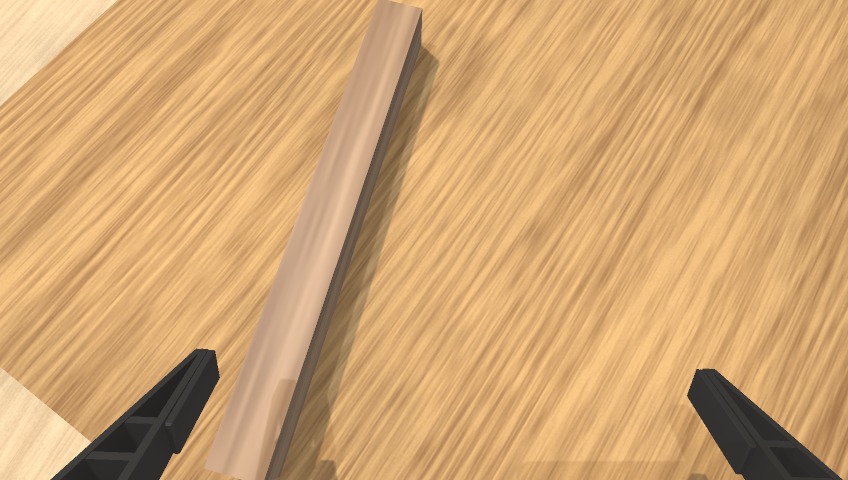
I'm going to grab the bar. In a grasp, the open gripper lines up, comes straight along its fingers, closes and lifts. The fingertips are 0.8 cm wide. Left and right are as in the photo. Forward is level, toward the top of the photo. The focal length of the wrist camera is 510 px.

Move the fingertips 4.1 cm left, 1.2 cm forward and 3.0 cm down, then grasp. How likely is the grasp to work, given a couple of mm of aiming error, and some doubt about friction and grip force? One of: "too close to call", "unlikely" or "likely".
unlikely

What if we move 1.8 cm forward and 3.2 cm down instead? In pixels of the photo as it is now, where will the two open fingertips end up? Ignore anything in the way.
[264, 309] and [625, 323]

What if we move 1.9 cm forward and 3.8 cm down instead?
[269, 311] and [617, 325]
